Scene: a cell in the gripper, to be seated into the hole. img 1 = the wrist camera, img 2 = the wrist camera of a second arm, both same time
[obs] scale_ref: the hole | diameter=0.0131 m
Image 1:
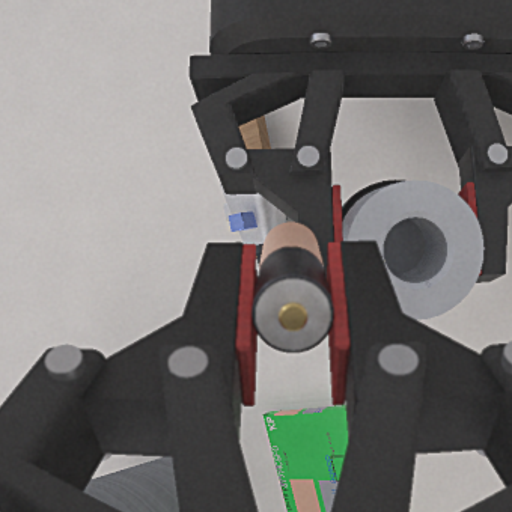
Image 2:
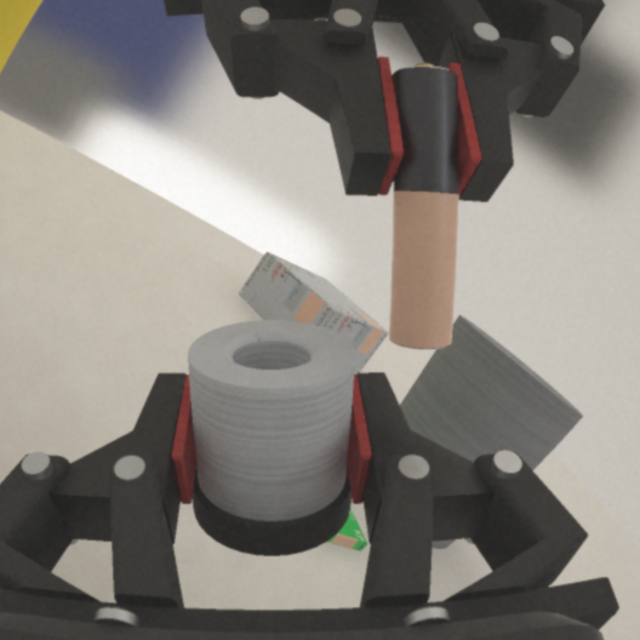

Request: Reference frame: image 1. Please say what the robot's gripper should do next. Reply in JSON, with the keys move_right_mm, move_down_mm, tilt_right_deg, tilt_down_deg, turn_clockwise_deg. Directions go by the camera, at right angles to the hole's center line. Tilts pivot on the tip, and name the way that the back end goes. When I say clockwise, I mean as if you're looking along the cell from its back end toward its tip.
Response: {"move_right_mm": 24.6, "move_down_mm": 0.4, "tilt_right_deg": 0, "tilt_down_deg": -8, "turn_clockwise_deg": 0}

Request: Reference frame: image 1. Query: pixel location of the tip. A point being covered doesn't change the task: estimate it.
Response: (290, 249)

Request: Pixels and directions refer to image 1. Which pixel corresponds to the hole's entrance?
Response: (416, 250)

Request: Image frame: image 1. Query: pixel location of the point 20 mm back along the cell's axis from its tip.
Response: (291, 272)

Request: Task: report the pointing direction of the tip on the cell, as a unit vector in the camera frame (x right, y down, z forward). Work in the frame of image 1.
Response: [0.00, -0.13, 0.99]

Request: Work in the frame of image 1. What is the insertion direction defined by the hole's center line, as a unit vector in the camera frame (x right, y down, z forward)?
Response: [0.01, 0.01, 1.00]

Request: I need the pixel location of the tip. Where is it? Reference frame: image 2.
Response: (420, 342)

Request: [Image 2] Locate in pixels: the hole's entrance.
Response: (271, 349)

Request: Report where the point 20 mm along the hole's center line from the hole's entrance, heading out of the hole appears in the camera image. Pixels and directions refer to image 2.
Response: (271, 228)

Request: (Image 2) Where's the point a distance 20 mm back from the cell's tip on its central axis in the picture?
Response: (425, 220)

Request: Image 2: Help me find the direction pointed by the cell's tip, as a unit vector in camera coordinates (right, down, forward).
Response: [0.01, 0.96, 0.27]

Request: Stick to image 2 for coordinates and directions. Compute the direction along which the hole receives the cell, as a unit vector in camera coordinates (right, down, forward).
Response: [0.01, 0.92, 0.40]

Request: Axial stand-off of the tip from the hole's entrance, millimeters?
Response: 1.7 mm

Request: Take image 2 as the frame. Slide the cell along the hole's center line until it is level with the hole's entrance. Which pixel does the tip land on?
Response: (418, 351)

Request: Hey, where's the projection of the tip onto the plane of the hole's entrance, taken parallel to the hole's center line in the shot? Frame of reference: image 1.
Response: (290, 248)

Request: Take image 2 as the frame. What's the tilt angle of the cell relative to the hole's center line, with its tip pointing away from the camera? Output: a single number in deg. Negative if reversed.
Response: -8

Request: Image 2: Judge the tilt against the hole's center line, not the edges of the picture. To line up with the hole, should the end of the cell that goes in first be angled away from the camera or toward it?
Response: away
